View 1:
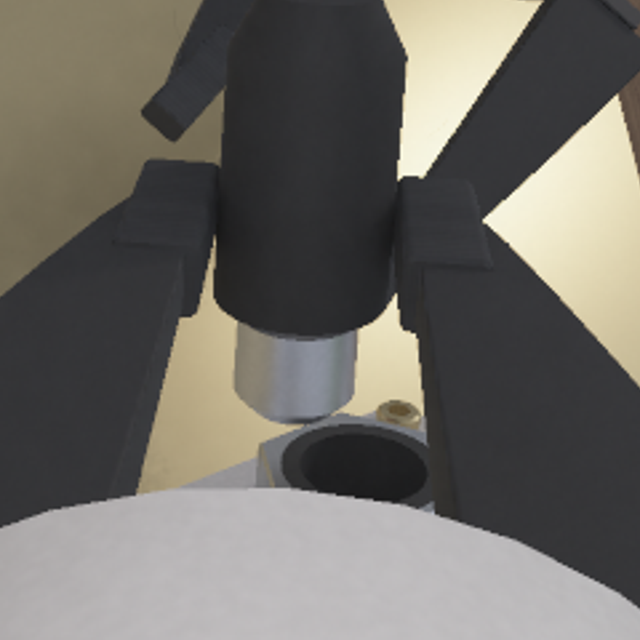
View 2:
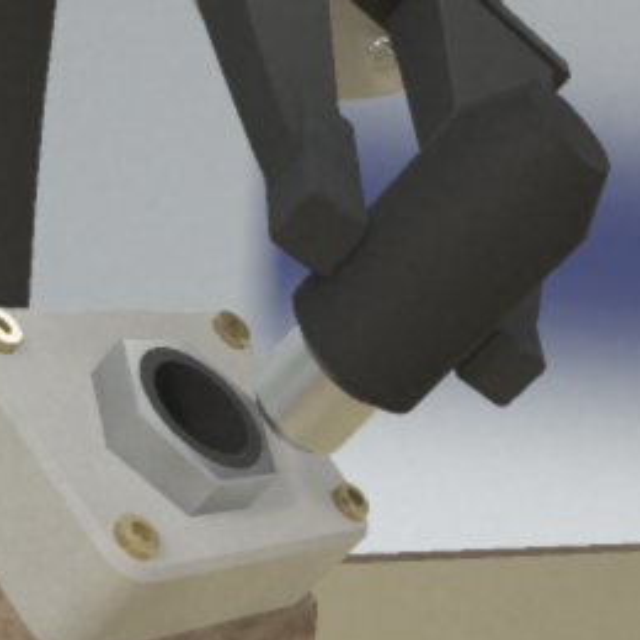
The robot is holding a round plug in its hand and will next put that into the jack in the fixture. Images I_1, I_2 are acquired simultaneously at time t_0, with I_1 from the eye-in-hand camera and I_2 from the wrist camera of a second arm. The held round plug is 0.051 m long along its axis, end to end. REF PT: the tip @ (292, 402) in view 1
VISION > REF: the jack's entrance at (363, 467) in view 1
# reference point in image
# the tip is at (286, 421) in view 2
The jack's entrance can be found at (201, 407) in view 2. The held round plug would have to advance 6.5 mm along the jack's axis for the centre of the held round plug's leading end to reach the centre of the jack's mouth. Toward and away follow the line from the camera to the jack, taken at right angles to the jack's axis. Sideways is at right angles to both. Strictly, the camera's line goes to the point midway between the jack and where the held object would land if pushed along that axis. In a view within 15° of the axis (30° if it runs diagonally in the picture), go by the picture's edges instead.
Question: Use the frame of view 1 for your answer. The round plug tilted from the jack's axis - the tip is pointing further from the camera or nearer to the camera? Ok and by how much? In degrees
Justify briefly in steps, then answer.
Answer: If it were straight, the round plug would be seen about 62° from end-on
It's seen about 61° from end-on
Its tail end leans 62 - 61 = 1° nearer to the camera, so its tip points further from the camera
Answer: 1° further
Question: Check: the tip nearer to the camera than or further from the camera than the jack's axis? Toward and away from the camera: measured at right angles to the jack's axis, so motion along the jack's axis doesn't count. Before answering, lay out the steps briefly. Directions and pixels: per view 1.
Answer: View 1: tip at (292, 402), jack at (363, 467)
View 2: tip at (286, 421), jack at (201, 407)
Let g be the gap along the axis, d the offset away from view 1's camera, and s the offset to the right in view 1
s ≈ -9.3 mm
In view 1 it looks 6.4 mm out along the axis: 0.86 g + 0.5 d + 0.01 s = 6.4
In view 2 it looks 6.5 mm out along the axis: 0.88 g - 0.44 d - 0.18 s = 6.5
Solving: g = 6.4 mm, d = 1.9 mm
Answer: Further
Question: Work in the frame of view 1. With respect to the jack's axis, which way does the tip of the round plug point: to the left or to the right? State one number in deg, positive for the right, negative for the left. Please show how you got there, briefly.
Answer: Tip at (292, 402)
30 mm back along its center line: (309, 167)
If it were straight, that would be at (312, 167)
The difference has a component of 2.6 px to the left
At about 8.46 px/mm, that's 2.6 / 8.46 = 0.3 mm
Its tail end leans asin(0.3 / 30) = 1° that way, so its tip points to the right
Answer: 1
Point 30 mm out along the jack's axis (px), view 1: (385, 232)
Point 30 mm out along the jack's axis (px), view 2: (347, 244)
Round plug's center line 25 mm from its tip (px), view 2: (414, 287)
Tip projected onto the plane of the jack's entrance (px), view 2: (256, 452)
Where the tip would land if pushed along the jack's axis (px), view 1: (288, 452)
